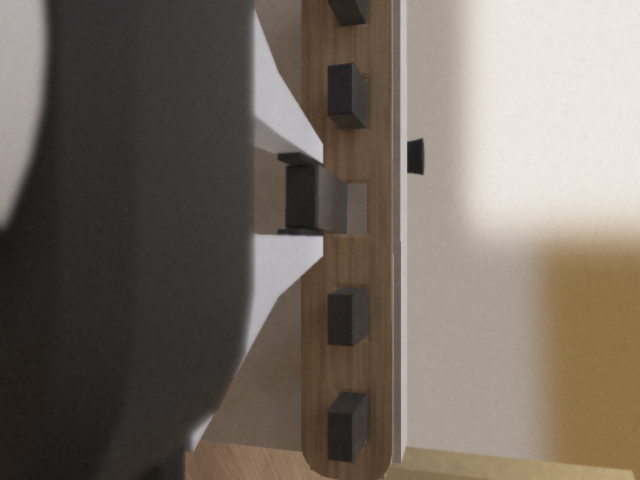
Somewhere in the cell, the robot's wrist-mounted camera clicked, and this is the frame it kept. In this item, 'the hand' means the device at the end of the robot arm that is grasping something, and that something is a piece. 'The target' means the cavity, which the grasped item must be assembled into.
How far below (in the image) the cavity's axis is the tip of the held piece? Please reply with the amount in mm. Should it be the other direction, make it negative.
1.4
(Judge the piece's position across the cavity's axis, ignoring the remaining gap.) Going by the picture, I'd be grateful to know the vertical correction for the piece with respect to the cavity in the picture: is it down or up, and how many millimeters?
Up, 1.4 mm
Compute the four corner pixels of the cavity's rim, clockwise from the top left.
[338, 183], [366, 182], [366, 233], [338, 233]
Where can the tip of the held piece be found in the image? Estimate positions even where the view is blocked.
[334, 209]
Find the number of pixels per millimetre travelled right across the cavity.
2.4
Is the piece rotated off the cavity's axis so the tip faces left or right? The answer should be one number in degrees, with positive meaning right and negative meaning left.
-1
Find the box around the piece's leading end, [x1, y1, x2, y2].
[323, 186, 345, 232]
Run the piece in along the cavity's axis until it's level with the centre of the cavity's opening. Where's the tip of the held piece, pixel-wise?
[343, 211]
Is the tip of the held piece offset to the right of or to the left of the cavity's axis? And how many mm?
left, 3.7 mm
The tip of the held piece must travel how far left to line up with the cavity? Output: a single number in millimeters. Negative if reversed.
-3.7
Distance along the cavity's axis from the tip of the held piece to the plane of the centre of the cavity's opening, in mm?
Hard to tell from nearly end-on: roughly 7 to 29 mm. A side view would help.
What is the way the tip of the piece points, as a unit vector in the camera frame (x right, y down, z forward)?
[0.25, 0.03, 0.97]
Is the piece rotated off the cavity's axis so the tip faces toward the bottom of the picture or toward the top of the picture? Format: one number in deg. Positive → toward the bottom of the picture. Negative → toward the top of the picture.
1
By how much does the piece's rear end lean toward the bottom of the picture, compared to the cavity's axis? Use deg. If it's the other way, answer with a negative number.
-1
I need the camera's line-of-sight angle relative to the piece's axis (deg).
14°
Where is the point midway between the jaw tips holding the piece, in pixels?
[313, 200]
